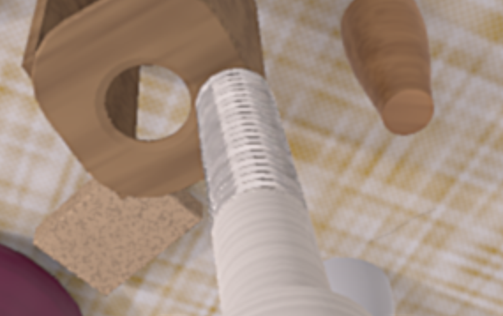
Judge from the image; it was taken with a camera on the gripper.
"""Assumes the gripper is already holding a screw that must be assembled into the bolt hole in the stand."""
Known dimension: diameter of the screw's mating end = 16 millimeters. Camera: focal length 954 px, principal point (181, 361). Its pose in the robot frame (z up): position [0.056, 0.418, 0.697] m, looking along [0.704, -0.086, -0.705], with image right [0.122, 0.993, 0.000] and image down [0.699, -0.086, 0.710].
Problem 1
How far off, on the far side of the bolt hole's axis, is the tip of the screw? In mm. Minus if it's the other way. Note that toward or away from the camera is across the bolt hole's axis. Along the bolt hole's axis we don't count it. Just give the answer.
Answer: -1.0

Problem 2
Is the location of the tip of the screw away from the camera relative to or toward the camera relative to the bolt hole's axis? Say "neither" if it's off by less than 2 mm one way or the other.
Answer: neither

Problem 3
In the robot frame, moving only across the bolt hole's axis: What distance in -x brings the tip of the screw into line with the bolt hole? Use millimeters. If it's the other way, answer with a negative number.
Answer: 0.8

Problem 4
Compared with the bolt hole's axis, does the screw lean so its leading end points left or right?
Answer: Left

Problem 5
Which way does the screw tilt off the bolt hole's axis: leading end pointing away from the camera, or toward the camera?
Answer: Away

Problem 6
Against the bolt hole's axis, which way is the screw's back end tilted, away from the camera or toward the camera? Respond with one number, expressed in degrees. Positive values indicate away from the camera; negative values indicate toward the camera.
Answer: -8

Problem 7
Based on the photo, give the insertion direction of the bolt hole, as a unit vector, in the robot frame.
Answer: [0.00, 0.00, -1.00]

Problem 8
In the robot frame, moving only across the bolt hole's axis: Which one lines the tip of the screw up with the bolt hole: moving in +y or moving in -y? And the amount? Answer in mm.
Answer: 17.4 mm -y

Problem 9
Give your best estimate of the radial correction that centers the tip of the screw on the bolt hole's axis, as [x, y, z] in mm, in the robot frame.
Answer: [-0.8, -17.4, 0.0]

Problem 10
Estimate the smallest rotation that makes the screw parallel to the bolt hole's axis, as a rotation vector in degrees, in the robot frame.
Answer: [3, 7, 0]

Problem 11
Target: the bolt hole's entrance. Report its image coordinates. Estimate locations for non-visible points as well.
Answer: (147, 106)

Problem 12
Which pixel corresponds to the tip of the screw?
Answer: (235, 106)

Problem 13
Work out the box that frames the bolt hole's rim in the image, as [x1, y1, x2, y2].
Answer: [104, 66, 190, 143]

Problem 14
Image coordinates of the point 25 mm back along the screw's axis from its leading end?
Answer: (247, 162)

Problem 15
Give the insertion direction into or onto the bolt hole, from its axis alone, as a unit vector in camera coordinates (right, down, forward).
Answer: [0.00, -0.71, 0.70]

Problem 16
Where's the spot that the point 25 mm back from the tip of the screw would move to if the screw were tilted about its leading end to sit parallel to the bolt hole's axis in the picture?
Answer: (241, 179)

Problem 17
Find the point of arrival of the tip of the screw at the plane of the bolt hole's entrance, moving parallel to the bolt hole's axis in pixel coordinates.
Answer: (235, 100)

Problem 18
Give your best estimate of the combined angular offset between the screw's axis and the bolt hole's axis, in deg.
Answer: 8
